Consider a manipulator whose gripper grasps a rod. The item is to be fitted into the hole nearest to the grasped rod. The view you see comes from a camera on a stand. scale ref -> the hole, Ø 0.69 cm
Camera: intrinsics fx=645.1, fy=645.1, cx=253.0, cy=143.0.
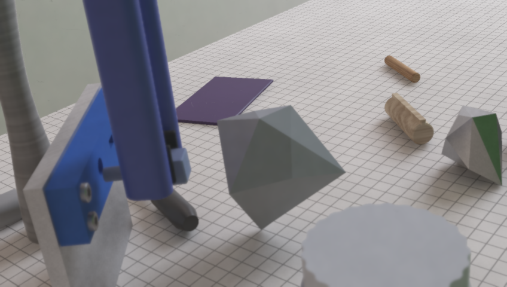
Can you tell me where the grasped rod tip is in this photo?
[105, 174]
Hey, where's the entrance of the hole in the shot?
[100, 166]
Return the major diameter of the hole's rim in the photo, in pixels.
18 px
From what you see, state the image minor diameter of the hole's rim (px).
5 px
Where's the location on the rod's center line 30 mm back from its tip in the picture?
[184, 165]
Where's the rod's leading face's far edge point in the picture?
[108, 174]
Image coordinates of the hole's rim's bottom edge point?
[101, 175]
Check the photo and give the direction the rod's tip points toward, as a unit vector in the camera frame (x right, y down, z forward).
[-0.98, 0.12, 0.14]
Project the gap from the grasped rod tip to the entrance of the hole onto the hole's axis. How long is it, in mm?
3.1 mm
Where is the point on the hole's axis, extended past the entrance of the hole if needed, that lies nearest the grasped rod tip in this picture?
[108, 165]
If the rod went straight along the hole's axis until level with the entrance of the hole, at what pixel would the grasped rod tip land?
[97, 175]
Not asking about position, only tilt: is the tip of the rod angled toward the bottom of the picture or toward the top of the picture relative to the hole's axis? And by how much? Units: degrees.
down, 1°
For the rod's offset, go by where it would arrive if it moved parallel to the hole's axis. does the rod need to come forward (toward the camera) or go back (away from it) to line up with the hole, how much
back, 5.7 mm
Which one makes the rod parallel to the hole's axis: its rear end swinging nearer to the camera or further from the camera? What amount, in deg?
further, 6°
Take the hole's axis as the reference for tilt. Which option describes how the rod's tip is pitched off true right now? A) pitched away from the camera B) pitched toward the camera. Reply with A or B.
A
